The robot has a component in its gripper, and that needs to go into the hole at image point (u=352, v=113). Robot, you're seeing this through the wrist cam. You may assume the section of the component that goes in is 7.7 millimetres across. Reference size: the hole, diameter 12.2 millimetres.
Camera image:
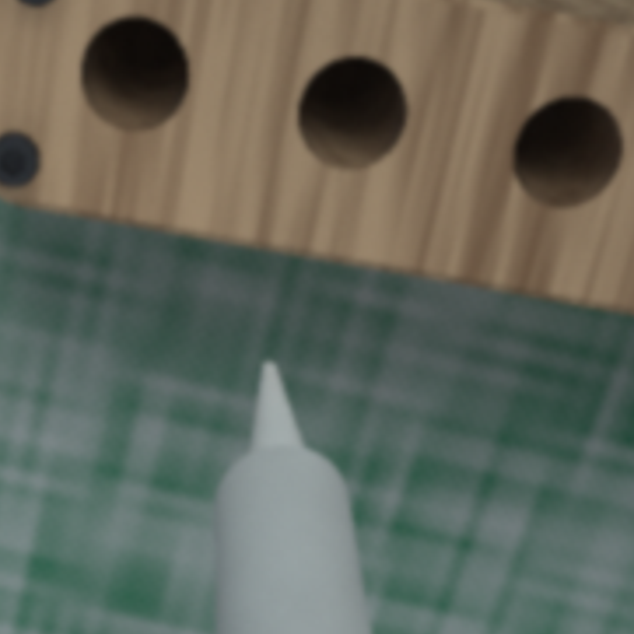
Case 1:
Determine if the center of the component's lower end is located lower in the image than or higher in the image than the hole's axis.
lower

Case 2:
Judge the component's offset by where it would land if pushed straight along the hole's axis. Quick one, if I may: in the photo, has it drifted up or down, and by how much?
Down, 25.8 mm

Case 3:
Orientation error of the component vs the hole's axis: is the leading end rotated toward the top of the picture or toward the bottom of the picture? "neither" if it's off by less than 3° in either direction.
neither

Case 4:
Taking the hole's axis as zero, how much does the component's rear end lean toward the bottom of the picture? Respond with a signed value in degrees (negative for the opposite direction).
+1.4

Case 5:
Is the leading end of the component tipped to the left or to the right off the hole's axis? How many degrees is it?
1.3° left

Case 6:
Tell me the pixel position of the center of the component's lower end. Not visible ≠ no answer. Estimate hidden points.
(269, 368)

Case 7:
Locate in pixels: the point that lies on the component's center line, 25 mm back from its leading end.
(276, 454)

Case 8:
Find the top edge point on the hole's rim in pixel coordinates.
(355, 55)

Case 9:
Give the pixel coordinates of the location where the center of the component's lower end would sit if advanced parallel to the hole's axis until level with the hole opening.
(268, 340)

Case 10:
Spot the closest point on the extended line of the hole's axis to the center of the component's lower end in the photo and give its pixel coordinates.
(357, 133)

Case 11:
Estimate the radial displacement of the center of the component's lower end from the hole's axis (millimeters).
27.2
